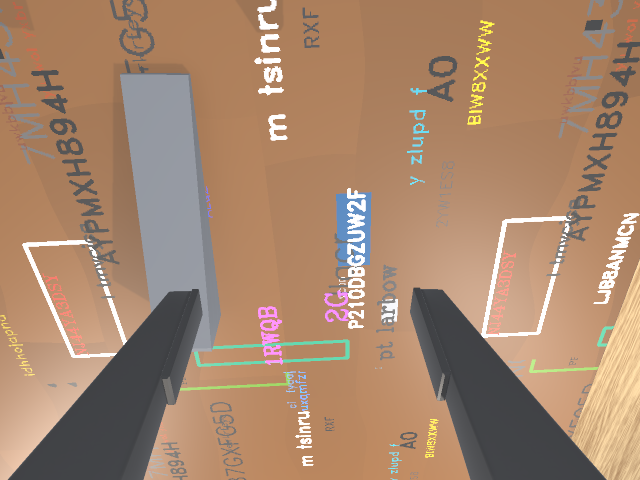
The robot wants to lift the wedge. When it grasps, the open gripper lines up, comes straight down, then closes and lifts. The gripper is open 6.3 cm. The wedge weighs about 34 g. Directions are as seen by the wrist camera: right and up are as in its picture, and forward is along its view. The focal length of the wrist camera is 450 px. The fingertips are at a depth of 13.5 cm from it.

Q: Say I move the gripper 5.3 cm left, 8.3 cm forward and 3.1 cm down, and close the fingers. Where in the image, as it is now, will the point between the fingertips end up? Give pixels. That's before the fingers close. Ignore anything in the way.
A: [201, 340]

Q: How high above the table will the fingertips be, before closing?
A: 0.7 cm

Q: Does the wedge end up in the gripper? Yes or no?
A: No

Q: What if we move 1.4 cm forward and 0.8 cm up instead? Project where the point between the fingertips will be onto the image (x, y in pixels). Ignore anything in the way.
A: [308, 268]

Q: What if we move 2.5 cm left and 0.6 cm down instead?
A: [222, 319]

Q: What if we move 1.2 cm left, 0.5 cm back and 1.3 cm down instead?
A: [265, 349]

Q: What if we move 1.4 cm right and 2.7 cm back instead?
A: [362, 315]

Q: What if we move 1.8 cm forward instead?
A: [308, 292]

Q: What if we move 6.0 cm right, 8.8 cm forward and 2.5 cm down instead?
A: [433, 327]

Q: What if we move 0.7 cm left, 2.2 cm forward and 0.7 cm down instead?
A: [287, 313]
